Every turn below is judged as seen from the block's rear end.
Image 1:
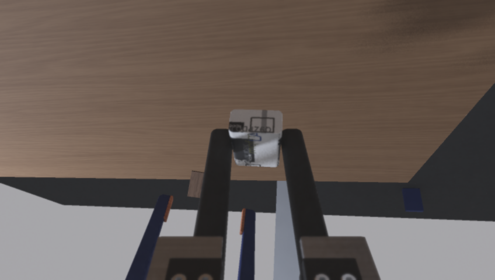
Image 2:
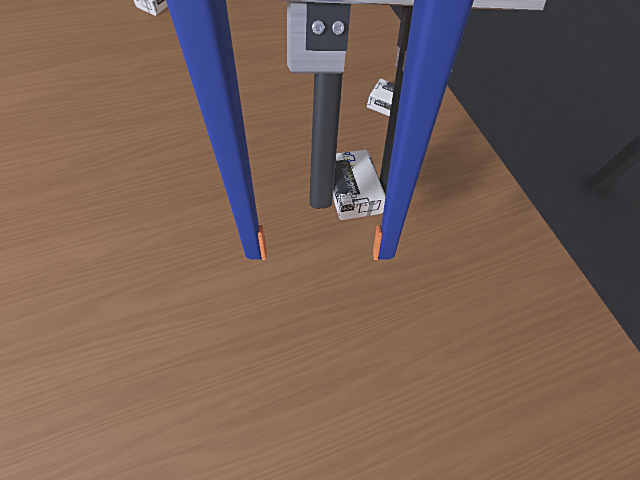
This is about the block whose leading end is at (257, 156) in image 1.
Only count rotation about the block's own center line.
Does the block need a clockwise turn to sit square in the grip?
no
